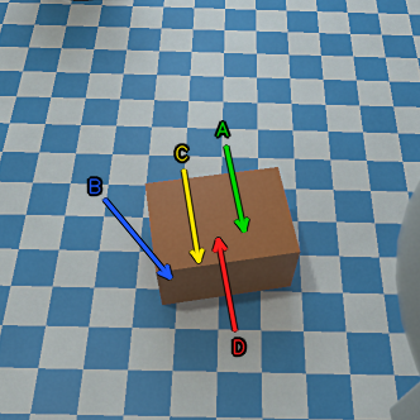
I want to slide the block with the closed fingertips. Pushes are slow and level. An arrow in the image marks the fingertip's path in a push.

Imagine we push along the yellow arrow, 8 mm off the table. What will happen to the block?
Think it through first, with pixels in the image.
The push goes from (183, 170) to (198, 260).
In the image, it goes mostly down.
The center of mass is at (219, 236). Projected to the push's height, it's at (219, 247).
The push's line passes left of the center of mass.
Pushing down, left of the center of mass, turns it counterclockwise.
Answer: It slides, and turns counterclockwise by about 45° (seen from above).
